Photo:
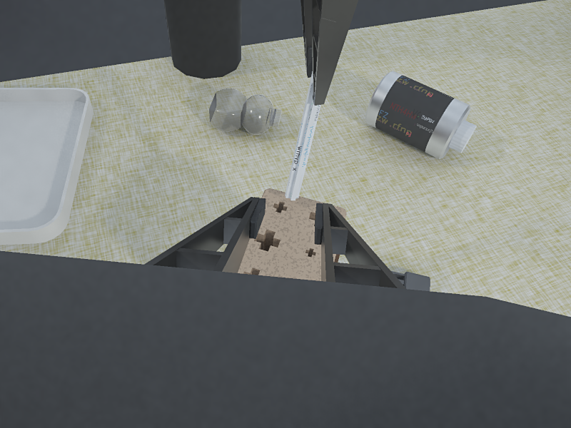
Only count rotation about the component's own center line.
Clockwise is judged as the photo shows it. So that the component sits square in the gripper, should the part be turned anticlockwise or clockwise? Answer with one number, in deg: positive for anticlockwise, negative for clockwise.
5
